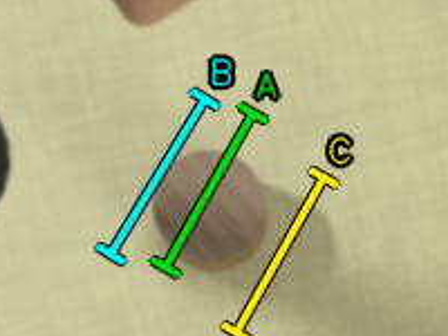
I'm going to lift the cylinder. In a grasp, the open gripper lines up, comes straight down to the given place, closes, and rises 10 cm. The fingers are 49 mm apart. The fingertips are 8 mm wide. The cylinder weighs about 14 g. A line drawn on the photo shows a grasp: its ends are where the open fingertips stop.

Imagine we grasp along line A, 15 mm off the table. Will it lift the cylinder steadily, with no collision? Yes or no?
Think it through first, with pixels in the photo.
Open fingertips: (165, 267) and (252, 113)
Way in: clear.
The fingers overlap it by 18 mm from their tips.
Width at the pads: 29 mm
Once gripped, the pads press on it head-on.
Weight: about 14 g
Center of mass: (211, 212), 4 mm horizontally from the middle of where it's gripped
The pads can hold that.
Answer: Yes
